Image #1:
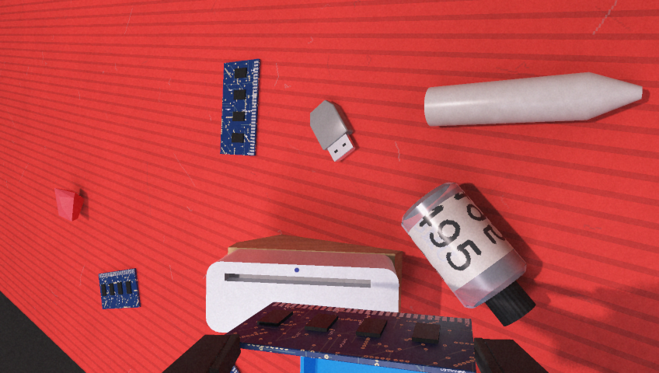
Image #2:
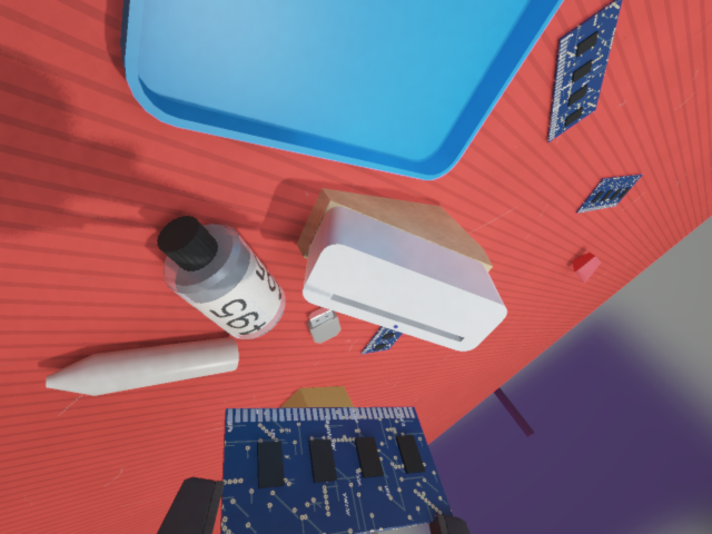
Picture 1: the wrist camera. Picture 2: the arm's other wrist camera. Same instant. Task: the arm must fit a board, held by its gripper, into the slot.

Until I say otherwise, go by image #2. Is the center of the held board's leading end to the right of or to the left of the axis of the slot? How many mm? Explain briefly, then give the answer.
Leading end at (330, 408), slot at (400, 319)
Gap along the axis ≈ 45.5 mm
Pushed straight in, it lands at (334, 305)
Its miss has a component of 65.6 px to the left
Scale that way ≈ 2.43 px/mm
Offset = 65.6 / 2.43 = 27.0 mm
Answer: left, 27.0 mm
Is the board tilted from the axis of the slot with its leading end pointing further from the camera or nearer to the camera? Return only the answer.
nearer
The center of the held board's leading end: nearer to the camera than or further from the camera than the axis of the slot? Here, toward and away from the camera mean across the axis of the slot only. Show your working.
Image #2: leading end at (330, 408), slot at (400, 319)
Image #1: leading end at (364, 312), slot at (296, 280)
Let g be the gap along the axis, d the offset away from image #2's camera, and s the offset to the right in image #2
s ≈ -27.0 mm
In image #2 it looks 23.3 mm out along the axis: 0.72 g + 0.69 d + 0.08 s = 23.3
In image #1 it looks 22.8 mm across the axis (right is positive): -0.86 d - 0.51 s = 22.8
Solving: g = 45.4 mm, d = -10.5 mm
Answer: nearer
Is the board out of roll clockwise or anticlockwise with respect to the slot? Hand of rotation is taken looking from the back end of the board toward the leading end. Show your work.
Across its leading end, its midline runs from (229, 409) to (410, 407)
Matched to the slot, that would run from (230, 406) to (408, 409)
So it's rolled about 2° anticlockwise
Answer: anticlockwise
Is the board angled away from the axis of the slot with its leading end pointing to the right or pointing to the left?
left
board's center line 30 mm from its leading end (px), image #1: (336, 352)
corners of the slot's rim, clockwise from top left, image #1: (224, 273), (371, 279), (370, 287), (224, 281)
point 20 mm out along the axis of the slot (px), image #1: (287, 294)
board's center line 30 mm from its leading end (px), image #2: (350, 523)
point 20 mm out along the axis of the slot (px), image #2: (407, 357)
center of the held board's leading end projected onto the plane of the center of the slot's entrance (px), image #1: (364, 274)
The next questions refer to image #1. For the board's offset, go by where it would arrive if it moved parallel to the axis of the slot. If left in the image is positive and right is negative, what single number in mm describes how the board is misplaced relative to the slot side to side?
-26.5 mm
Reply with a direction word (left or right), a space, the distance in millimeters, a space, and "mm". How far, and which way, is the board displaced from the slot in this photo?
right 26.5 mm
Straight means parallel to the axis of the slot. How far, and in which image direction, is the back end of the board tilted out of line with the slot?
13° to the left
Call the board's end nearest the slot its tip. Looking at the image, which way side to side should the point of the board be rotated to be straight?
Left
